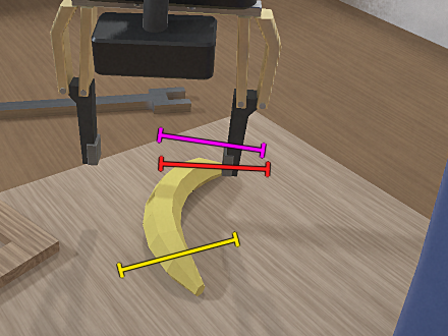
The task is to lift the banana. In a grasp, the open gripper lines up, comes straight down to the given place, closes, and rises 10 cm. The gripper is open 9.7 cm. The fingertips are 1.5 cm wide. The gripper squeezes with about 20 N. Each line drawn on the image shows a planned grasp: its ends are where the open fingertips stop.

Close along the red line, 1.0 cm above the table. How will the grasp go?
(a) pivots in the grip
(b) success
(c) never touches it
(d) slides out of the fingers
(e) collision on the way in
d
